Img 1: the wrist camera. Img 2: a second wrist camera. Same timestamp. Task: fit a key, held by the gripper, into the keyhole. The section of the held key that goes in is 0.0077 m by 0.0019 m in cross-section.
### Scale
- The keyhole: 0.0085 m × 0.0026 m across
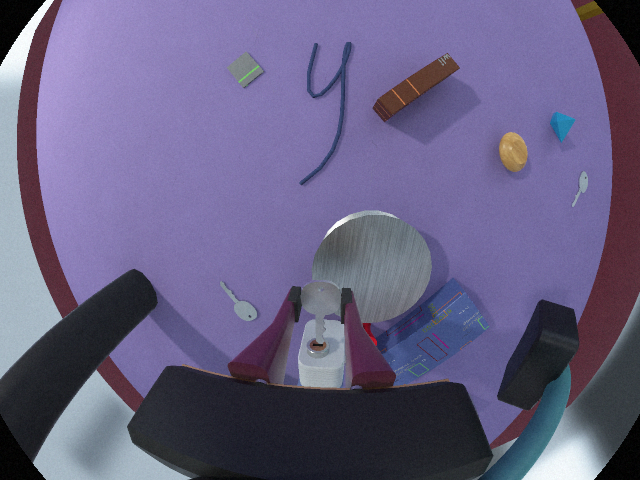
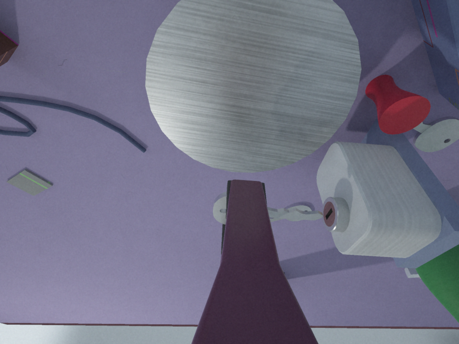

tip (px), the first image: (320, 343)
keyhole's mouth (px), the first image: (318, 345)
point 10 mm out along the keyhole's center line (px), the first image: (317, 336)
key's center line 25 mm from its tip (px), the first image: (320, 319)
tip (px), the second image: (321, 215)
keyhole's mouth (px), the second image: (329, 214)
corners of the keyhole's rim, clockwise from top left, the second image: (331, 207), (332, 211), (326, 220), (325, 216)
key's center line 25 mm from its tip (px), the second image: (275, 212)
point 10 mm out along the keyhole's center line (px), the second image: (311, 212)
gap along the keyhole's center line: 5.7 mm
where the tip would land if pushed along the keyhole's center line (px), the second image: (332, 216)
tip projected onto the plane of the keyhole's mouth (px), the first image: (320, 347)

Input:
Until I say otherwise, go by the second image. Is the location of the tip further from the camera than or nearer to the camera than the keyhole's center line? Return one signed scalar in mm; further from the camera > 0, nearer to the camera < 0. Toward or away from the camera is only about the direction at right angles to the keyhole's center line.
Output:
-3.8

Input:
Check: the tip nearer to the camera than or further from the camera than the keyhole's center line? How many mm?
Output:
3.8 mm nearer

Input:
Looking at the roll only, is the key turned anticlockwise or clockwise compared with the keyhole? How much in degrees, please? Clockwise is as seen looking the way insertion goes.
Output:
Can't tell exactly from this view: somewhere between 10° clockwise and 18° anticlockwise. I'd look again from closer, or from another side.

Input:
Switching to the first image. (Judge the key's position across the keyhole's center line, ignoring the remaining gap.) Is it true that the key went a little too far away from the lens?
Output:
No

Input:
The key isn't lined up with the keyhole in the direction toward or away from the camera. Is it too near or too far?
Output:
Too near
